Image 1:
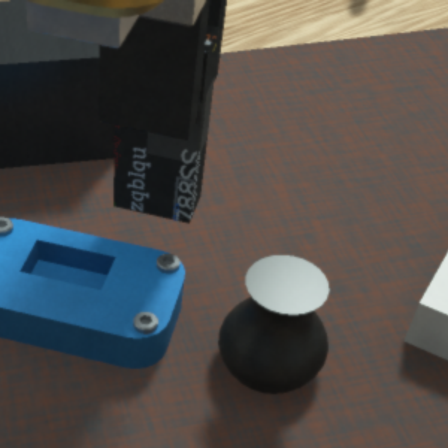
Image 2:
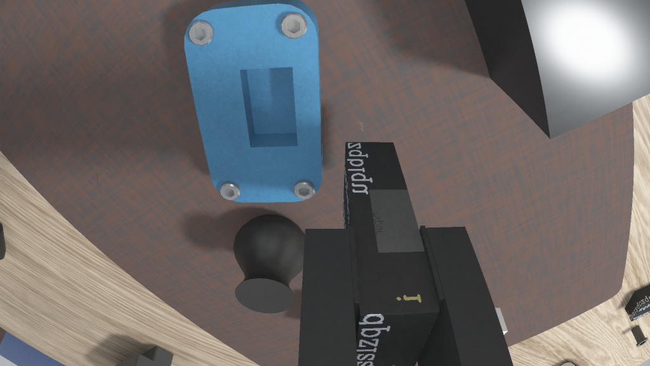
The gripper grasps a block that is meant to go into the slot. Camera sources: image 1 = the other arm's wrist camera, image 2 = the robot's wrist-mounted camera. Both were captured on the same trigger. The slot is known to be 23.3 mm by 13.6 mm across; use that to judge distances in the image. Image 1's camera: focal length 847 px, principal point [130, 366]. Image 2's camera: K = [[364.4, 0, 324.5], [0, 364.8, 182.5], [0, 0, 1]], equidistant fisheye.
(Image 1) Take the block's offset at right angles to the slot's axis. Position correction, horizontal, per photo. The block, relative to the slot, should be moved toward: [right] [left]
Left
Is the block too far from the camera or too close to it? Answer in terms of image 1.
Too far from the camera, by 19.8 mm.
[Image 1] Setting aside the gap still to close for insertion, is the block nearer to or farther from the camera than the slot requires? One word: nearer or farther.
farther
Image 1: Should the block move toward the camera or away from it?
toward
